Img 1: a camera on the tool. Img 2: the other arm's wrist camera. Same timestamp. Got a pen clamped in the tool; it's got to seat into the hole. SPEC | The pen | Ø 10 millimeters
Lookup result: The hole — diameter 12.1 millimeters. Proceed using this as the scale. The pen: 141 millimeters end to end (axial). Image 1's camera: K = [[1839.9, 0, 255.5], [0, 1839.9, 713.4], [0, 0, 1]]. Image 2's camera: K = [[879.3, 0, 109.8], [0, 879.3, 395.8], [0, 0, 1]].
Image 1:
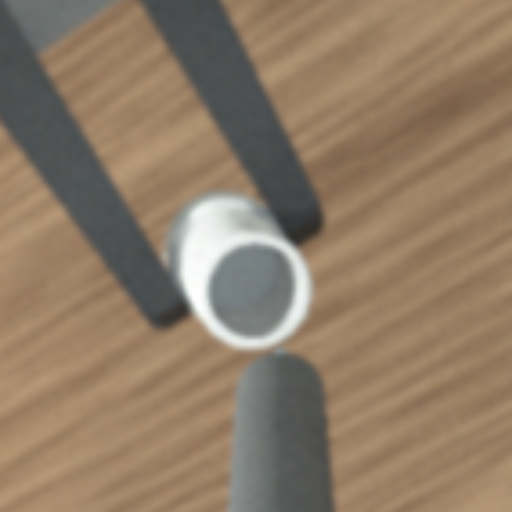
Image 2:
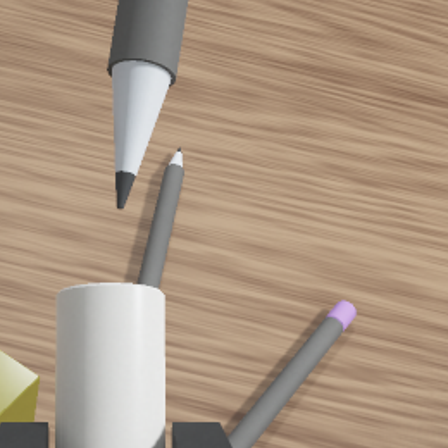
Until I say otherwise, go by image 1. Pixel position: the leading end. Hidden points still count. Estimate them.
(280, 350)

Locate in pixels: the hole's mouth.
(255, 291)

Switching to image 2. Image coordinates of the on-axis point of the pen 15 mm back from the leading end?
(136, 106)

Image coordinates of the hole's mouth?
(110, 293)

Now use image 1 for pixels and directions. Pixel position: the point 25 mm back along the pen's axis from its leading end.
(280, 409)

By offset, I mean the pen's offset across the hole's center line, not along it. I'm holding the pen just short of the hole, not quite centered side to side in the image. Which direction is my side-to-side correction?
Leftward.

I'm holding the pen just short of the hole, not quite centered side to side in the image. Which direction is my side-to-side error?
Rightward.

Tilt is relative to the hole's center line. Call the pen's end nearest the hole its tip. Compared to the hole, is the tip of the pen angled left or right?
Right.

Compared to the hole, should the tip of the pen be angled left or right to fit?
Left.

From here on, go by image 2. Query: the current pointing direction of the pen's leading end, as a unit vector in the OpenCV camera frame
[-0.16, 0.99, -0.07]

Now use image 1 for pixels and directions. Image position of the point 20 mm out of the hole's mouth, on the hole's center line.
(277, 317)

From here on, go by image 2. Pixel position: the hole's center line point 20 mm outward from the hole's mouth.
(110, 148)

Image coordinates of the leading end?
(120, 208)

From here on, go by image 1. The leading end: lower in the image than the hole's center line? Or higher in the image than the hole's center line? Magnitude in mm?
5.1 mm lower

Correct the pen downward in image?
No

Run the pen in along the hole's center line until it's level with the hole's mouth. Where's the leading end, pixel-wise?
(265, 331)

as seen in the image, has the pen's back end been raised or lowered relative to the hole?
it's been lowered.

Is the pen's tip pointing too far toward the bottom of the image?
No

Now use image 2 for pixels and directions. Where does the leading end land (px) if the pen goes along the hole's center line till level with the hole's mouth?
(120, 300)

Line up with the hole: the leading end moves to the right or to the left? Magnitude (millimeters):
1.4 mm left

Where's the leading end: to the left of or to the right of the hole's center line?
Right

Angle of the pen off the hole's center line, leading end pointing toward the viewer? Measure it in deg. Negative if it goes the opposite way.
-1
